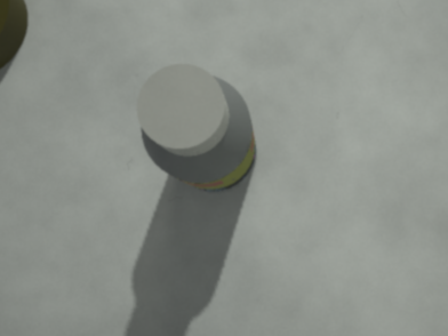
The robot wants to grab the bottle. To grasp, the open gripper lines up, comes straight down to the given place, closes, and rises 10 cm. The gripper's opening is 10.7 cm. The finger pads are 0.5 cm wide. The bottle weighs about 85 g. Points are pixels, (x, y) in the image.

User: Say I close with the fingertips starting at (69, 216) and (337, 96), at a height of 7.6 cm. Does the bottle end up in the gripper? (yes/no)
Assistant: no
